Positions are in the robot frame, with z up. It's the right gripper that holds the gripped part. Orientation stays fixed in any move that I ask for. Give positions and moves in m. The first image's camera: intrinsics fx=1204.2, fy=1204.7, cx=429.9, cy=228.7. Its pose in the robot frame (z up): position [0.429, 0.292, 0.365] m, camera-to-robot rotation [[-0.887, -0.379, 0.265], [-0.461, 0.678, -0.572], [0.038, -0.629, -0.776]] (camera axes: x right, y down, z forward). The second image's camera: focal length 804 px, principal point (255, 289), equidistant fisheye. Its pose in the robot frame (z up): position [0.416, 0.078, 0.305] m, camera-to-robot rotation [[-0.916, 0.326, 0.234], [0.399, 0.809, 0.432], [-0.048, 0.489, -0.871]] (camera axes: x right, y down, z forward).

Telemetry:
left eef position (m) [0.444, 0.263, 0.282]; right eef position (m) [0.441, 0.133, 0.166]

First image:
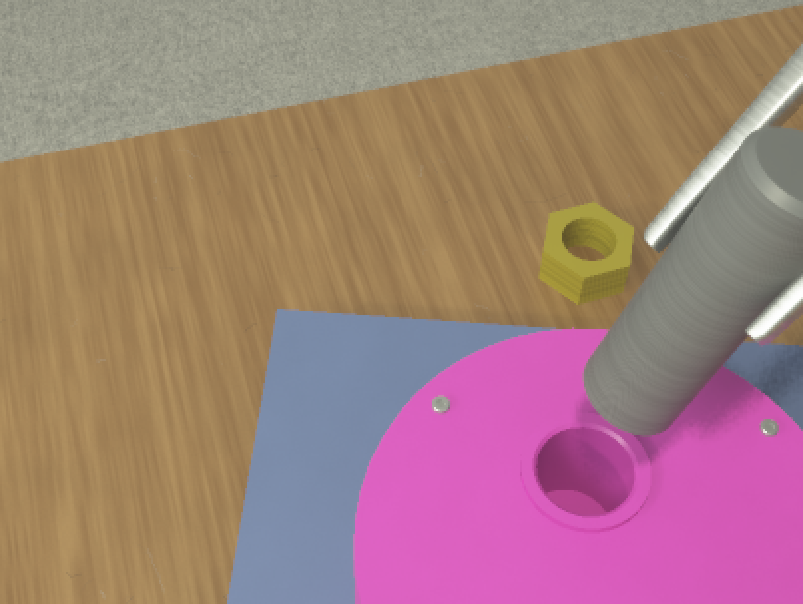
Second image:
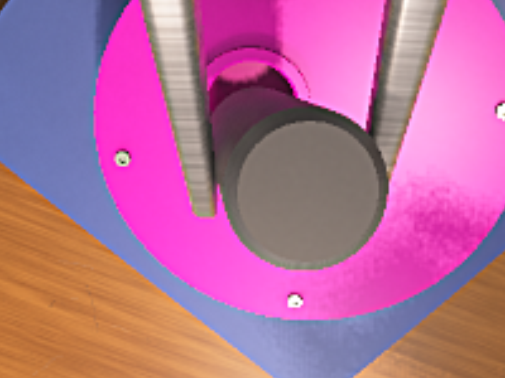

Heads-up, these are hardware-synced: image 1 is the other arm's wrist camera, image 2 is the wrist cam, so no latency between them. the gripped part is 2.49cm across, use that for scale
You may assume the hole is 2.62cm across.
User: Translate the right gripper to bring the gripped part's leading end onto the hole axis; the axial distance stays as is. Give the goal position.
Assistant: [0.445, 0.135, 0.166]
